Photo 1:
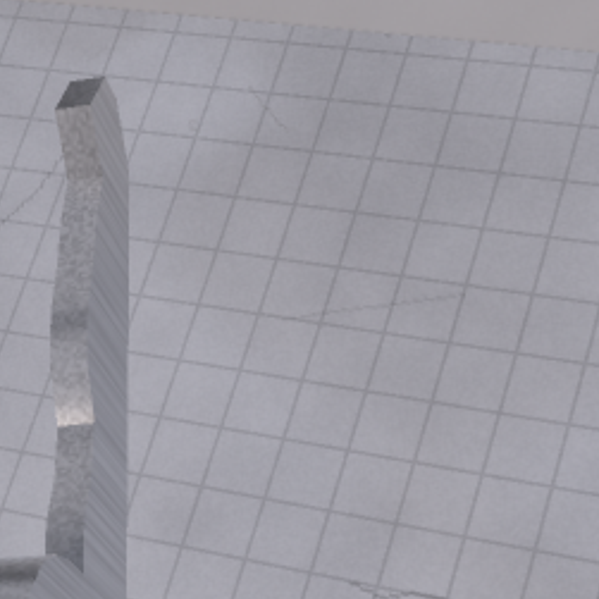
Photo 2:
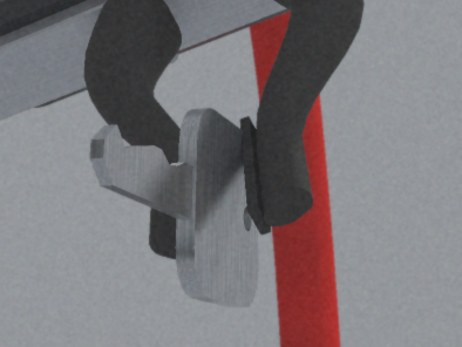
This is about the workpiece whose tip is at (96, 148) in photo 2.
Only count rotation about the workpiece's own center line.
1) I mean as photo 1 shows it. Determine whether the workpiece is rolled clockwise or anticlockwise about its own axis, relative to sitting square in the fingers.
Anticlockwise

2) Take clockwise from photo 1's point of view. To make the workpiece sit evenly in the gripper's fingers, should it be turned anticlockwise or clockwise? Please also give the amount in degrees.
Clockwise, 17 deg

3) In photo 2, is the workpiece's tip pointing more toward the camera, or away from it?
Toward
